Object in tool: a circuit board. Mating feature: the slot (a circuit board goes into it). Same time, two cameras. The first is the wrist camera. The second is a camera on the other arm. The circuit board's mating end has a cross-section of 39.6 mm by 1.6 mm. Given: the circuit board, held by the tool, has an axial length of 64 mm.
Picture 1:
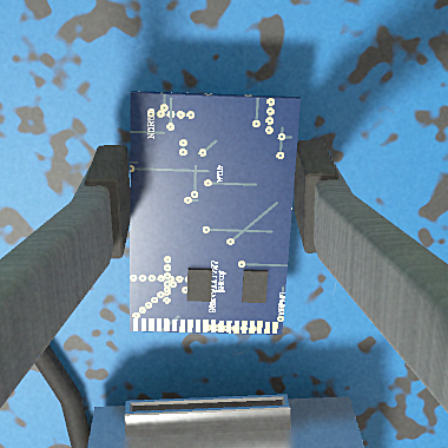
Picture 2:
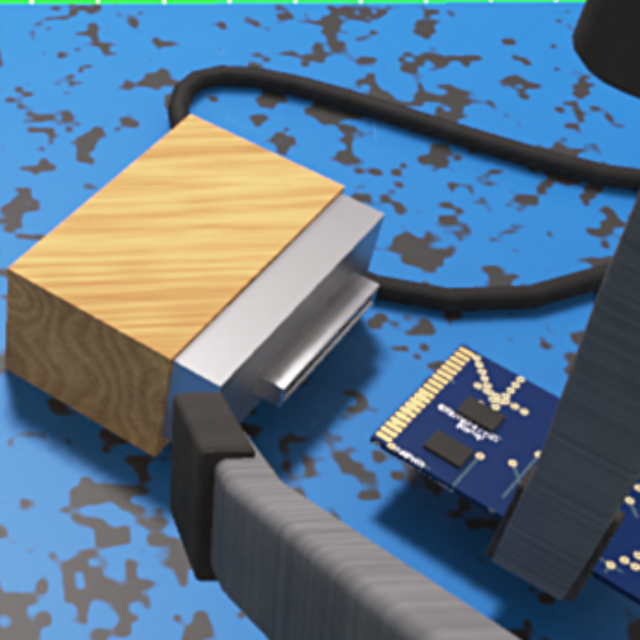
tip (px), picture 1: (206, 331)
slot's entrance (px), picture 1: (207, 403)
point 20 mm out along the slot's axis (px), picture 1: (205, 339)
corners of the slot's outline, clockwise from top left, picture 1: (132, 403), (282, 397), (283, 403), (131, 409)
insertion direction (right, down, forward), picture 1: [0.02, 0.94, 0.35]
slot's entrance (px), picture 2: (331, 344)
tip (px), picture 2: (416, 391)
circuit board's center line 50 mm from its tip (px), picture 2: (623, 510)
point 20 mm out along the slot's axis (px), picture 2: (408, 385)
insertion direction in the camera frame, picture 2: [-0.78, -0.48, 0.40]
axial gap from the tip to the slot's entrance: 2.22 cm
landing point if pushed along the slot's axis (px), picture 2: (330, 346)
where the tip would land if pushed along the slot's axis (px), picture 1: (208, 403)
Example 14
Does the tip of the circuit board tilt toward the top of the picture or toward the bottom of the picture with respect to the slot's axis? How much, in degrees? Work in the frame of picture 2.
up, 2.3°
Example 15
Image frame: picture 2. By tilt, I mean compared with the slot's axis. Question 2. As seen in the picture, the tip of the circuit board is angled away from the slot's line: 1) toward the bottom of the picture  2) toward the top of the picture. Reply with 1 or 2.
2
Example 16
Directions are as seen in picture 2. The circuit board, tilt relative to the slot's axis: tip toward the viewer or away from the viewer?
away
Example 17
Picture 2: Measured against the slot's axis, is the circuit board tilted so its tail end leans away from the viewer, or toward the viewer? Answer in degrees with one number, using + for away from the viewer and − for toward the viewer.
-2.7
